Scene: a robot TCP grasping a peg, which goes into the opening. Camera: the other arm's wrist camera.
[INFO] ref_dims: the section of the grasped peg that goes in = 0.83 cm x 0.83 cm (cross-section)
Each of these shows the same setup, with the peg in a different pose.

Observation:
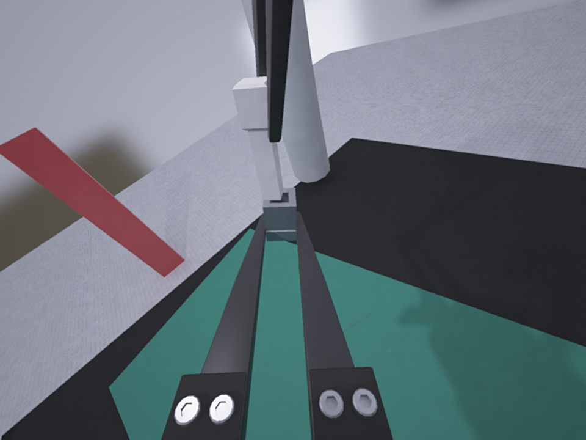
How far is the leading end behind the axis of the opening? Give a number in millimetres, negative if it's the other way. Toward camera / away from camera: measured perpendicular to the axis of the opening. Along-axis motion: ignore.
-5

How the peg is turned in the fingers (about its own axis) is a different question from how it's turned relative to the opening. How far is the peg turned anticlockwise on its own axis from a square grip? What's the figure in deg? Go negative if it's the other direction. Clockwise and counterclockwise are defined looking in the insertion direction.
-24.4
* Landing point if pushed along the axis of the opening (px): x=274, y=203
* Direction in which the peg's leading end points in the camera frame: [0.09, 0.75, 0.66]

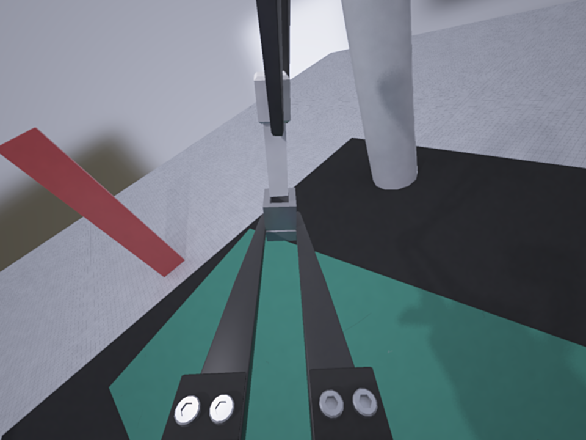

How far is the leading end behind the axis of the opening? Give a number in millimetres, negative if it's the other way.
-5

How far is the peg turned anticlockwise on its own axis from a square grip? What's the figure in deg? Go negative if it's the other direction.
13.7
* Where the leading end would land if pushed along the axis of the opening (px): x=279, y=202
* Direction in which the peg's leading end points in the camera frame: [0.01, 0.77, 0.63]

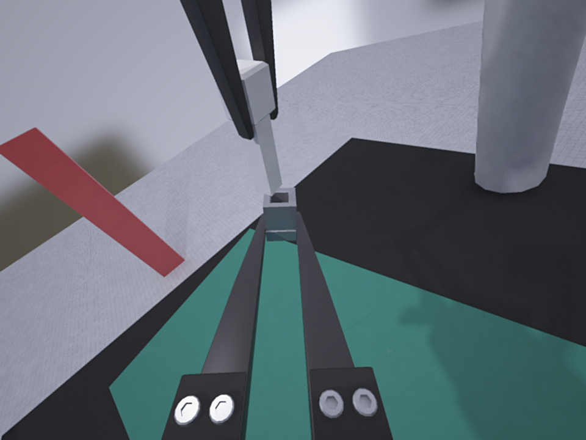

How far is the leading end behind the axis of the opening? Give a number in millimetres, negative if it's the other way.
-8

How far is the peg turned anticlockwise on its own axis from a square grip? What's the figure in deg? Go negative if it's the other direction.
0.0
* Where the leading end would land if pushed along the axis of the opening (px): x=271, y=207
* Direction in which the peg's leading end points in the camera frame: [0.10, 0.64, 0.76]

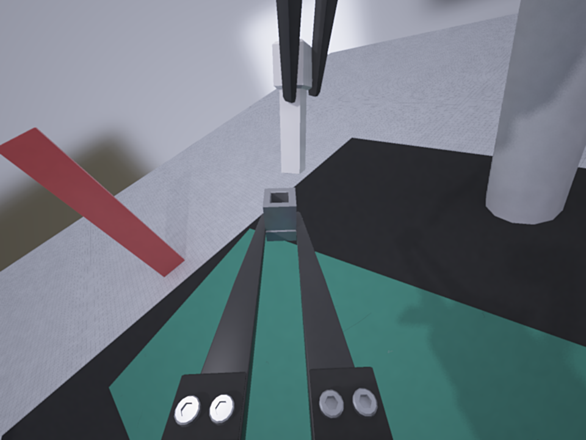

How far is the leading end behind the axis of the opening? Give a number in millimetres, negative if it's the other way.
-3

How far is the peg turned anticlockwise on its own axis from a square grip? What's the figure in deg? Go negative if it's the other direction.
21.6
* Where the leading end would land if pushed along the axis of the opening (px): x=293, y=199
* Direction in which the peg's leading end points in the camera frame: [0.01, 0.91, 0.42]

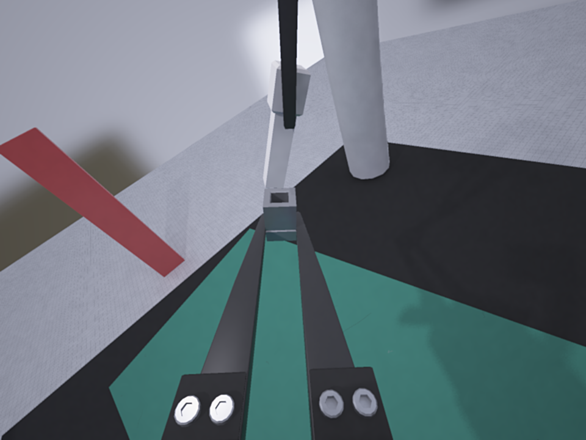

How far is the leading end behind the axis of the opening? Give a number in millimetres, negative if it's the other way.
-2

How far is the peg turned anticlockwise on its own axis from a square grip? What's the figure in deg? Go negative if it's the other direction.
9.9
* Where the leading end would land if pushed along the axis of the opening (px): x=274, y=199
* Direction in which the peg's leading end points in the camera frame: [-0.18, 0.76, 0.62]

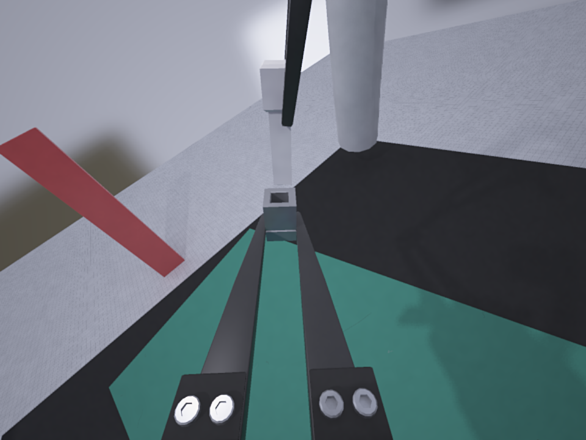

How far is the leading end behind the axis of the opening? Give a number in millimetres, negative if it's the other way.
0

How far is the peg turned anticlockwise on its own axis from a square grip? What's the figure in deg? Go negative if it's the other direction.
0.1
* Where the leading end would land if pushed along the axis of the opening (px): x=283, y=196
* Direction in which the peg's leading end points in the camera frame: [0.01, 0.76, 0.66]

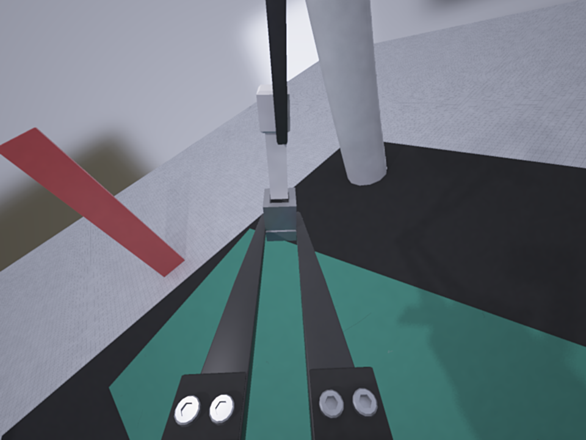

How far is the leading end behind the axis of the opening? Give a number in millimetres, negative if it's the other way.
0

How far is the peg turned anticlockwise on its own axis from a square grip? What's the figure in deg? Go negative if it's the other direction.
0.0
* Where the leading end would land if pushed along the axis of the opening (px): x=279, y=196
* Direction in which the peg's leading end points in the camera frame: [0.01, 0.76, 0.66]
